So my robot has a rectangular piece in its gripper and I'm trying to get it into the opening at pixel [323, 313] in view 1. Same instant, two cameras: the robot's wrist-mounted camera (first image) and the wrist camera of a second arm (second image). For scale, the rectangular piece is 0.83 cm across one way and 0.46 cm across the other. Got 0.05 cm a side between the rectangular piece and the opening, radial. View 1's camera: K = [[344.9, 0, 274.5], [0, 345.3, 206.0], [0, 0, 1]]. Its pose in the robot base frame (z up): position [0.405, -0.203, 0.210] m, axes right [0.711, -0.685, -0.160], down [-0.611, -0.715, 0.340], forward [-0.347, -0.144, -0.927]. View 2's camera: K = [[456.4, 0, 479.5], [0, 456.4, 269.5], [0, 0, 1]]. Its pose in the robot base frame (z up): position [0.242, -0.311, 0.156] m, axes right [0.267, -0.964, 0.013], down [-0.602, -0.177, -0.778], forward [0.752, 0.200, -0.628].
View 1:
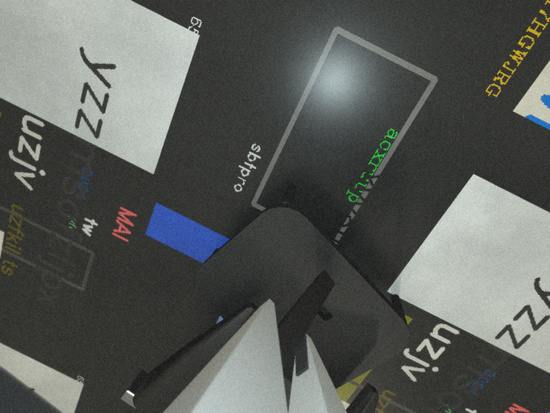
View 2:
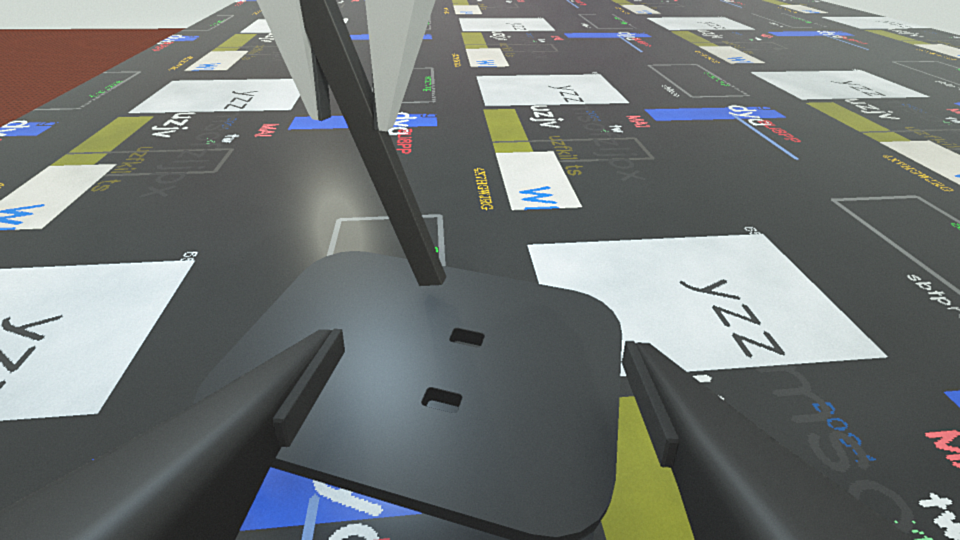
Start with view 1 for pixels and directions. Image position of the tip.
[326, 279]
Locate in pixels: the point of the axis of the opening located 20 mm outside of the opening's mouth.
[322, 340]
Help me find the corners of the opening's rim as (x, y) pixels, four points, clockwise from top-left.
[313, 310], [321, 304], [333, 316], [325, 322]
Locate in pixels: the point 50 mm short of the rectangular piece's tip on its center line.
[295, 323]
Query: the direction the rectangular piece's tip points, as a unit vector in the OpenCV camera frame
[0.36, -0.11, 0.93]
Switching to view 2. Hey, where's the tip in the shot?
[432, 281]
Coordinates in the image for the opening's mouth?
[467, 337]
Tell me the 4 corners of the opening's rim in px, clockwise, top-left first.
[454, 327], [485, 333], [480, 347], [448, 340]
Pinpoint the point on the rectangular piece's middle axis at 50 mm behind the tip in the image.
[367, 126]
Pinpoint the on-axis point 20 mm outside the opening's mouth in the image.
[466, 283]
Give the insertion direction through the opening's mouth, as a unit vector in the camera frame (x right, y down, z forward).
[-0.01, 0.78, 0.63]
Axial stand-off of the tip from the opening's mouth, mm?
4 mm
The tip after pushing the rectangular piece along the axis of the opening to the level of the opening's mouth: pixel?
[433, 290]
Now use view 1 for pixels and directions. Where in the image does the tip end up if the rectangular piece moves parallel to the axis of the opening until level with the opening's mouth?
[326, 275]
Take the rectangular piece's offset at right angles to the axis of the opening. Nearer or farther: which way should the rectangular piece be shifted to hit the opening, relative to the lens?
Farther
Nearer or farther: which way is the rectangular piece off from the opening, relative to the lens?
Nearer
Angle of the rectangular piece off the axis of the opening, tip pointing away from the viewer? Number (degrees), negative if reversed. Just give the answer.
12.6
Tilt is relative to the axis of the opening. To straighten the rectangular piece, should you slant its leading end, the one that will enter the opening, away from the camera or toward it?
toward
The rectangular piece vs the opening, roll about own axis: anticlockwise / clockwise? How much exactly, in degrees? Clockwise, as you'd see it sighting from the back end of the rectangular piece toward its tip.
0.0 degrees
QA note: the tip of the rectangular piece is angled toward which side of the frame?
Right
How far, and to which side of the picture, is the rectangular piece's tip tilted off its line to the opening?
11.9° to the right
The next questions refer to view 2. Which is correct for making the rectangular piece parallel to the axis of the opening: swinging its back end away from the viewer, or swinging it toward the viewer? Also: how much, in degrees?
Toward, 5.8 degrees
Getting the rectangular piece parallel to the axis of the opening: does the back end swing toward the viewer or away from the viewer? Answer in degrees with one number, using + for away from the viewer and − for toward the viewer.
-5.8
